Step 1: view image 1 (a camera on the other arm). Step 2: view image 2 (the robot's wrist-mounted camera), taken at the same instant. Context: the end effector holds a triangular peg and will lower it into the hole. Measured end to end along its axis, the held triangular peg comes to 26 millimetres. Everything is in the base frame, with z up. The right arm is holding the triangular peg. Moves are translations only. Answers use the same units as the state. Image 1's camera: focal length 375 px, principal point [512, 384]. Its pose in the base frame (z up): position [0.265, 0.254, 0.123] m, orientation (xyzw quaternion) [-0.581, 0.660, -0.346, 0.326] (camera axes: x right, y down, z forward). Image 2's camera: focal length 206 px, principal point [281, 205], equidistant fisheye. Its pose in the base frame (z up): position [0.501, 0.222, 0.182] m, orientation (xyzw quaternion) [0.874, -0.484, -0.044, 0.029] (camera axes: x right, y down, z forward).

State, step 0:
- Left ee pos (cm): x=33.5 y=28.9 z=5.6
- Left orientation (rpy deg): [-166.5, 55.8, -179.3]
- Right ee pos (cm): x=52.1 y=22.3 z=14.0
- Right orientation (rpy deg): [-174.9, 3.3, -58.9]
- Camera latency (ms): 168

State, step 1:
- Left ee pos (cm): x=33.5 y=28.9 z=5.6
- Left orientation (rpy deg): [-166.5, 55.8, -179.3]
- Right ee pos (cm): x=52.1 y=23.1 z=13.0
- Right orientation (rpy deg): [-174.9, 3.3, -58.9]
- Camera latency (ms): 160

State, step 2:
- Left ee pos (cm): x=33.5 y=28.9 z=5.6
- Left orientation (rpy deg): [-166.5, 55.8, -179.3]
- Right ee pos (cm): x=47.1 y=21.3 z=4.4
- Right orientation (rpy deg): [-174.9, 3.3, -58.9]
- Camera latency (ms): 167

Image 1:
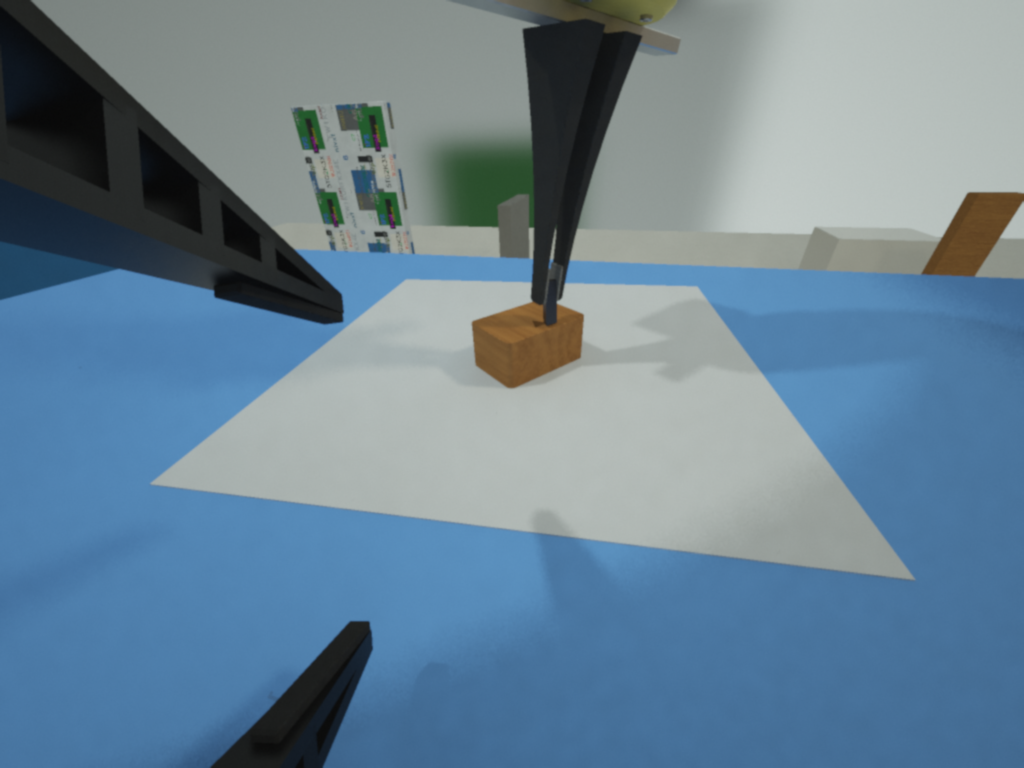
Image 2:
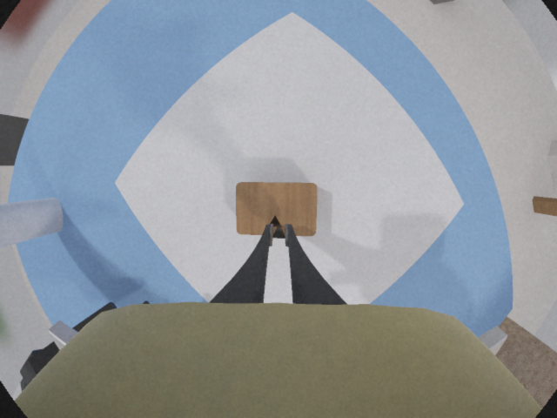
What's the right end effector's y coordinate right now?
21.3
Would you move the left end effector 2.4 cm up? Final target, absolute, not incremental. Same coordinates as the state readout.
x=33.5 y=28.9 z=8.0
